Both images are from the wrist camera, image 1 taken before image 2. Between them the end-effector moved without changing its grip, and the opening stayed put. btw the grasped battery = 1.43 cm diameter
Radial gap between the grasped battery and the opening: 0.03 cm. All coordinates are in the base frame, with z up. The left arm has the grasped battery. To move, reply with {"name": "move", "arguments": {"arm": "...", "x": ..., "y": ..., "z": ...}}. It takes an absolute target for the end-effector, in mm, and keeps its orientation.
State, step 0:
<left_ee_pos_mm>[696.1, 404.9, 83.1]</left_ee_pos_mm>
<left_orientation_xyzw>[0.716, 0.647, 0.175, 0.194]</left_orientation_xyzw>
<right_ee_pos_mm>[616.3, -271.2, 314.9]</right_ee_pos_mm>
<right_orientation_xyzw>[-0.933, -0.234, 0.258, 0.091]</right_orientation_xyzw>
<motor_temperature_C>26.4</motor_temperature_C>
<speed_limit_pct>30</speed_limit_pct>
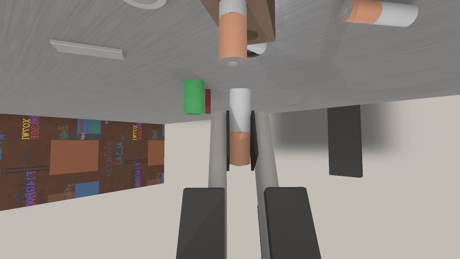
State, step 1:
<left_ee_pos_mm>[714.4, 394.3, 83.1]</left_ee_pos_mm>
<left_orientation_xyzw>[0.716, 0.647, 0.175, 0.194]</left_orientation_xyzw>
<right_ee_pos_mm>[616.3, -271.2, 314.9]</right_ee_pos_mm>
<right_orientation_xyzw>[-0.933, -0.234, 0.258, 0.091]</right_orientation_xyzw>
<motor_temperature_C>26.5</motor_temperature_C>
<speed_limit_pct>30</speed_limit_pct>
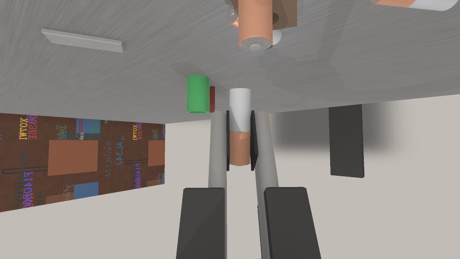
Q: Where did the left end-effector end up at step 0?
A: [696.1, 404.9, 83.1]
